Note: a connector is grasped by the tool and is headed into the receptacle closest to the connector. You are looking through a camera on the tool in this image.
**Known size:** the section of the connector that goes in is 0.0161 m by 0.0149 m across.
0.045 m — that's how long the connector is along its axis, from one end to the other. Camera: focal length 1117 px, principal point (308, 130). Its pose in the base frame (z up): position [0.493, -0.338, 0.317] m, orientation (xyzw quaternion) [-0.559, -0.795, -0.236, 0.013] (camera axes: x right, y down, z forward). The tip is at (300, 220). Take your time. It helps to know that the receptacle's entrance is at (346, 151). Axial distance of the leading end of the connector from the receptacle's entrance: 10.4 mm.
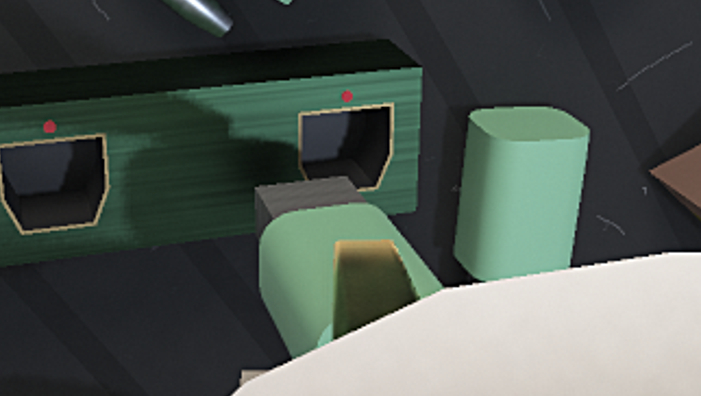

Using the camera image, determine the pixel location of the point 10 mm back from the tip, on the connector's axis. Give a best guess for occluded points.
(317, 246)
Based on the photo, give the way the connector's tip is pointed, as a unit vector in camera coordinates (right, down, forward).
[-0.28, -0.36, 0.89]
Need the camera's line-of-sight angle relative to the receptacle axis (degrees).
29
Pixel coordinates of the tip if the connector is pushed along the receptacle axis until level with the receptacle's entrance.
(284, 195)
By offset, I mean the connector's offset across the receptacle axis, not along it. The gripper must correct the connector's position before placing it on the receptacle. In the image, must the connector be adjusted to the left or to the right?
To the right
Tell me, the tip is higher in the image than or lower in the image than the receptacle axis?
Lower
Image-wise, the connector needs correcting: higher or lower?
Higher
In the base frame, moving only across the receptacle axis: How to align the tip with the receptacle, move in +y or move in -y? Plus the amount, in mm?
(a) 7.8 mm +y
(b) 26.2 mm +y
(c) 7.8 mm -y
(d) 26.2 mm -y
a
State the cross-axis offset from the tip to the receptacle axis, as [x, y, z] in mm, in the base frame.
[-11.2, 7.8, 0.0]
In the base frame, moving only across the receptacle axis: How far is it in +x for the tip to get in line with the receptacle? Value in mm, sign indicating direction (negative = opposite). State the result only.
-11.2
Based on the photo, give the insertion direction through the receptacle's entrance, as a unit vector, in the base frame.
[0.00, 0.00, -1.00]
